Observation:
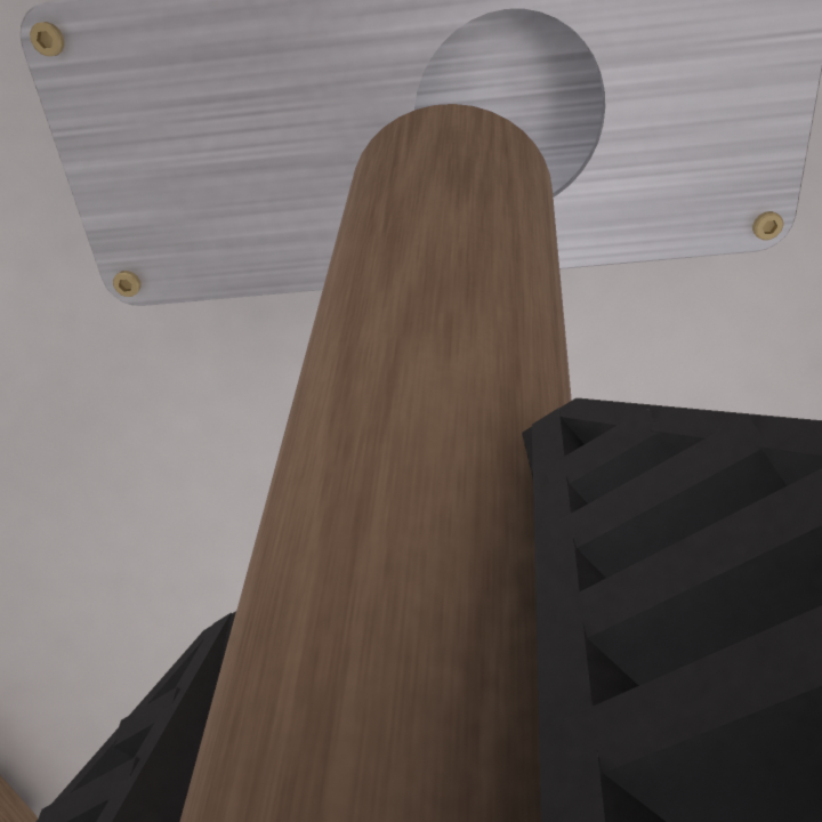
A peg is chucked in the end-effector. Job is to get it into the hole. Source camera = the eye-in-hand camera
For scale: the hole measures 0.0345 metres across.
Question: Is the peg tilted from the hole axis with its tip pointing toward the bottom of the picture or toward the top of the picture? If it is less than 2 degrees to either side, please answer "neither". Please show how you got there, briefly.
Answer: Tip at [451, 195]
50 mm back along its center line: [428, 459]
If it were straight, that would be at [464, 344]
The difference has a component of 126.5 px toward the bottom of the picture
At about 9.01 px/mm, that's 126.5 / 9.01 = 14.0 mm
Its tail end leans asin(14.0 / 50) = 16° that way, so its tip points toward the top of the picture
=> up
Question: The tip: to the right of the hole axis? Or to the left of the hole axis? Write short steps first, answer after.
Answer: Tip at [451, 195], hole at [509, 117]
Gap along the axis ≈ 31.2 mm
Pushed straight in, it lands at [447, 151]
Its miss has a component of 60.0 px to the left
Scale that way ≈ 5.46 px/mm
Offset = 60.0 / 5.46 = 11.0 mm
=> left
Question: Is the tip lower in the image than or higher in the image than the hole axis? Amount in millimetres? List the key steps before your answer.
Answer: Tip at [451, 195], hole at [509, 117]
Gap along the axis ≈ 31.2 mm
Pushed straight in, it lands at [447, 151]
Its miss has a component of 34.2 px toward the bottom of the picture
Scale that way ≈ 5.76 px/mm
Offset = 34.2 / 5.76 = 5.9 mm
=> lower, 5.9 mm
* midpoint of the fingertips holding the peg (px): [402, 557]
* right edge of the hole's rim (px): [604, 117]
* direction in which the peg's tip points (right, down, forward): [0.08, -0.74, 0.67]
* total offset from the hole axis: 12.5 mm
